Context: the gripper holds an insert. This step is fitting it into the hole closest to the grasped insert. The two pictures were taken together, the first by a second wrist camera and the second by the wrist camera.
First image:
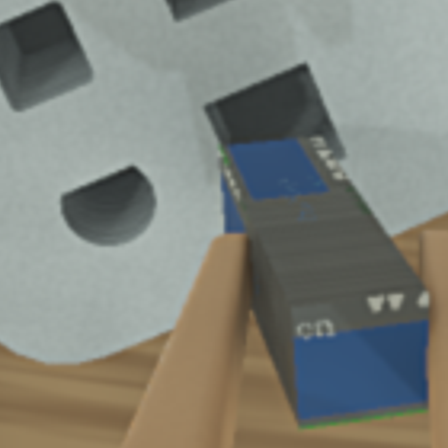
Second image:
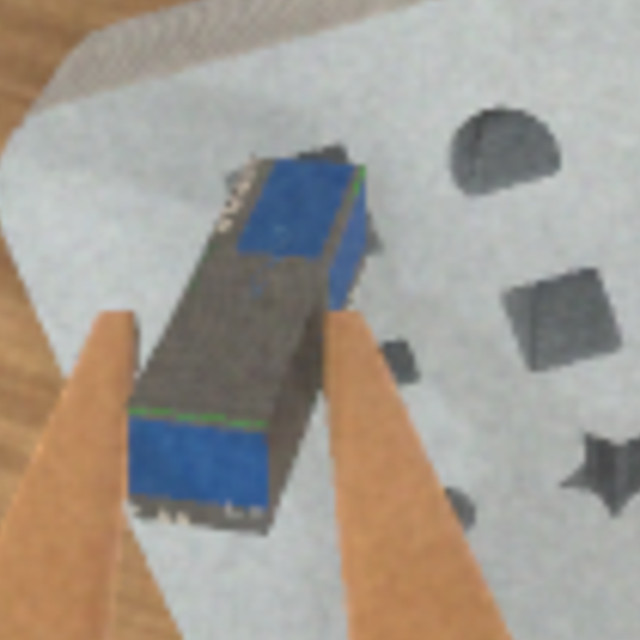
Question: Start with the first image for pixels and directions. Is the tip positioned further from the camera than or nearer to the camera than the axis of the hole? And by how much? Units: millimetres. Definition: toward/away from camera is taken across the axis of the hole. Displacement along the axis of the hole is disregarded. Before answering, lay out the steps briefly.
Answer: The first image: tip at (272, 189), hole at (276, 132)
The second image: tip at (307, 211), hole at (303, 213)
Let g be the gap along the axis, d the offset away from the first image's camera, and s the offset to the right in the first image
s ≈ -2.3 mm
In the first image it looks 5.8 mm out along the axis: 0.37 g + 0.93 d + 0.02 s = 5.8
In the second image it looks -0.3 mm out along the axis: 0.45 g - 0.77 d + 0.45 s = -0.3
Solving: g = 7.4 mm, d = 3.4 mm
Final answer: 3.4 mm further
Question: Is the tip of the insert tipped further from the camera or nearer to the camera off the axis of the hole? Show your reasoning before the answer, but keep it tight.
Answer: If it were straight, the insert would be seen about 24° from end-on
It's seen about 21° from end-on
Its back end leans 24 - 21 = 3° nearer to the camera, so its tip points further from the camera
Final answer: further
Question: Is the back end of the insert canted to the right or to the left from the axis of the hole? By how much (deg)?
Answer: 4 deg right
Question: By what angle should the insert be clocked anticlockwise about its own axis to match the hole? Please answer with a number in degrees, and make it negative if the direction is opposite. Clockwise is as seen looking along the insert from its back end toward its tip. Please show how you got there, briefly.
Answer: Across its tip, its midline runs from (221, 195) to (322, 184)
Matched to the hole, that would run from (226, 211) to (318, 168)
So it's rolled about 20° clockwise
Final answer: 20
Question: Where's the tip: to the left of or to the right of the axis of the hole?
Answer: left
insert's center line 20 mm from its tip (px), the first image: (307, 257)
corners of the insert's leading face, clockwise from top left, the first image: (218, 146), (320, 136), (325, 231), (225, 242)
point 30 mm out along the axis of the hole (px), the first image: (314, 245)
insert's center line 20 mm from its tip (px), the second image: (261, 320)
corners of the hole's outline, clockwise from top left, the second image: (222, 174), (342, 142), (384, 252), (265, 282)
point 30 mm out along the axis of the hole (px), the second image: (252, 360)
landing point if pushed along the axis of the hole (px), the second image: (318, 180)
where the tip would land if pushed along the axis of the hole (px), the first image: (264, 164)
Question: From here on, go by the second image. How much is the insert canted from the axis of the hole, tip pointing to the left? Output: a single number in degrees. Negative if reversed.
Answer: -2
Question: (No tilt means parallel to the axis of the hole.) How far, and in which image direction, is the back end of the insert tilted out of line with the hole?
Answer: 2° to the left
